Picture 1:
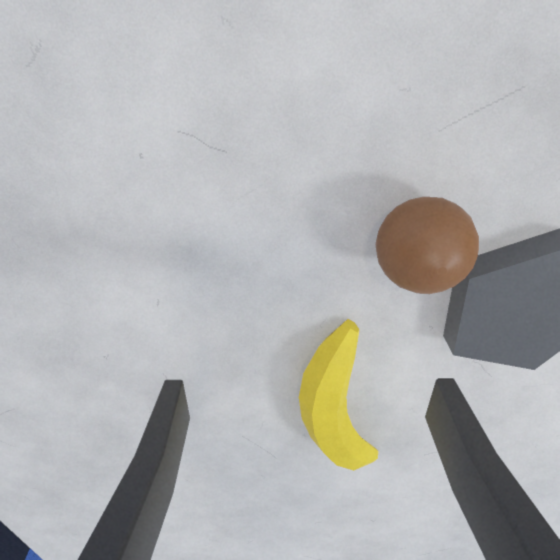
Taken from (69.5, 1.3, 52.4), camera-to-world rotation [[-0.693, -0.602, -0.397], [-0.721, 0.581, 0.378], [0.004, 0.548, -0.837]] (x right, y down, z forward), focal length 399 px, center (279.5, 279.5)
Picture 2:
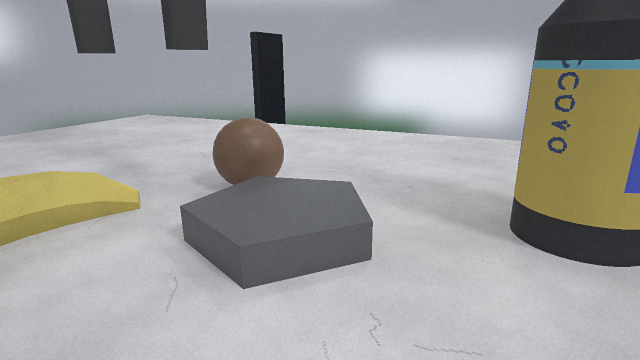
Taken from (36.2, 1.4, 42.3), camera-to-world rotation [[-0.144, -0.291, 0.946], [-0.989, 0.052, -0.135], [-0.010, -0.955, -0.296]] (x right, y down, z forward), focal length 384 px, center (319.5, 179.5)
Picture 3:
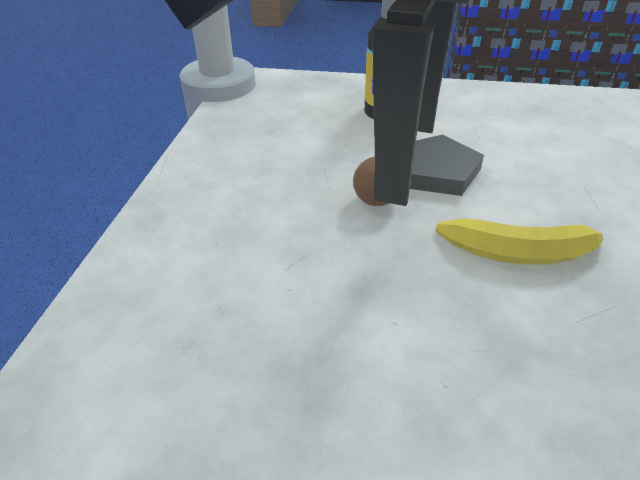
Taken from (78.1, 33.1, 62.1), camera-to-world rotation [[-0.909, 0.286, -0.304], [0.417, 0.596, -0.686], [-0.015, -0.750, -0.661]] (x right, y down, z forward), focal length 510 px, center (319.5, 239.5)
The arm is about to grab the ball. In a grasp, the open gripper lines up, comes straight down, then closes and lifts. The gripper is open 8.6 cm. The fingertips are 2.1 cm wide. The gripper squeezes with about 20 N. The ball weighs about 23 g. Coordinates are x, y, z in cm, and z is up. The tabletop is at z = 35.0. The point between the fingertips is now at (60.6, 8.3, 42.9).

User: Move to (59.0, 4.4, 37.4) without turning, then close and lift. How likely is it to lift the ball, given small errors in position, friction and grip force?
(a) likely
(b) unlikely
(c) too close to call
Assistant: c

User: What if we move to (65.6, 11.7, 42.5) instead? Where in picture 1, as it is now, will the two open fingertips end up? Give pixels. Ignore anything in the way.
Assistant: (13, 366) and (263, 364)

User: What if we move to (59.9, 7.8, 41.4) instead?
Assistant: (216, 370) and (438, 369)
